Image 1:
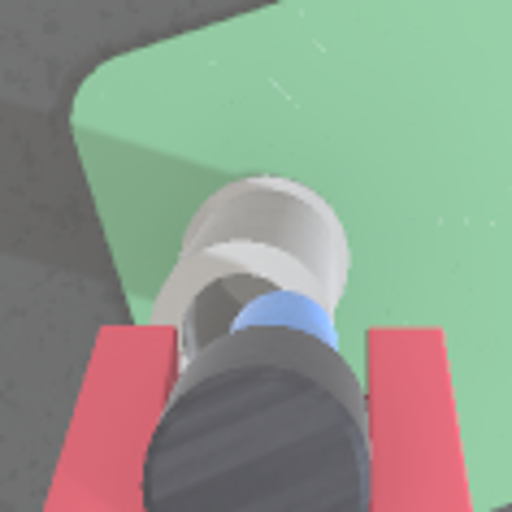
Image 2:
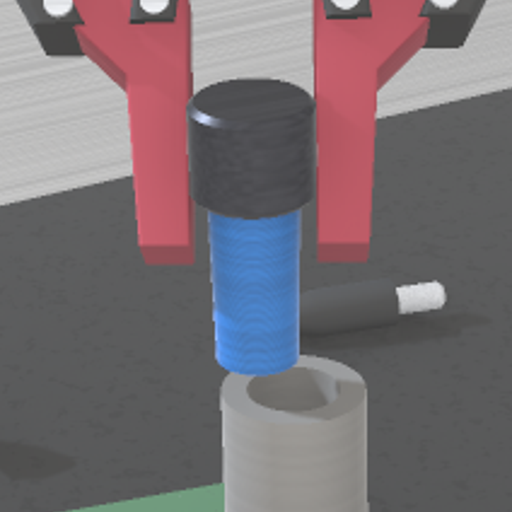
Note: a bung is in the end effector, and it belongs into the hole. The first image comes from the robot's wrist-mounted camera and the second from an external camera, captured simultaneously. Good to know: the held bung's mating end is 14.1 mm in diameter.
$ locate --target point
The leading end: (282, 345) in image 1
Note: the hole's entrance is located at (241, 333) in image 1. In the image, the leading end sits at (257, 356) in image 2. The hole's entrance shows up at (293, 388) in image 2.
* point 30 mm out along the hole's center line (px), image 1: (216, 411)
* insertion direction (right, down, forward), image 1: [-0.02, 0.03, 1.00]
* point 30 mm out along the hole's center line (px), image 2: (289, 217)
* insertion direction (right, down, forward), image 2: [0.06, 0.93, 0.36]
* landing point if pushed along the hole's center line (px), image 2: (258, 389)
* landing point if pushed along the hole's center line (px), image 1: (285, 332)
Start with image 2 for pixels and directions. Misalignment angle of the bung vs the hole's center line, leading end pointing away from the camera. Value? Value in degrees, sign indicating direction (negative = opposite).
0.0
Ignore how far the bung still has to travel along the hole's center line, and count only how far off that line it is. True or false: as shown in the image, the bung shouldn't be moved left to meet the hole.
True
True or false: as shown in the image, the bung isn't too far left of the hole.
False
